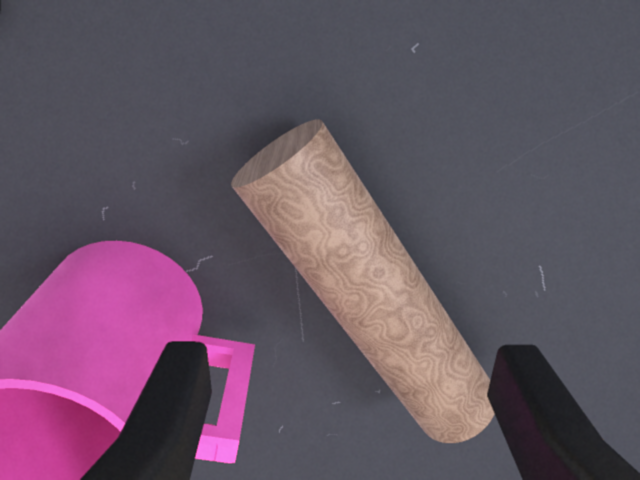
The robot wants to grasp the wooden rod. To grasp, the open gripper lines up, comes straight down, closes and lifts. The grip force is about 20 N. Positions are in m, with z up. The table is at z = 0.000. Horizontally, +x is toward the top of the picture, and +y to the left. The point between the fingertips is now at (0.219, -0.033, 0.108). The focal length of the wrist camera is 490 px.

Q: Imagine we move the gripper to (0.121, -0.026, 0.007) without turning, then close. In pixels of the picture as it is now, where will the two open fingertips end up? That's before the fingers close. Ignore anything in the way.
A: (253, 377) and (384, 378)

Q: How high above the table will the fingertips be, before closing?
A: 0.007 m

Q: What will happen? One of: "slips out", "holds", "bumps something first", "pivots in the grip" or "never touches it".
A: bumps something first

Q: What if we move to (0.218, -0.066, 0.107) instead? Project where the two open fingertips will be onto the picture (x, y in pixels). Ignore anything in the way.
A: (348, 369) and (625, 371)

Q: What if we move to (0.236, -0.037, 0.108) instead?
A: (219, 311) and (522, 314)
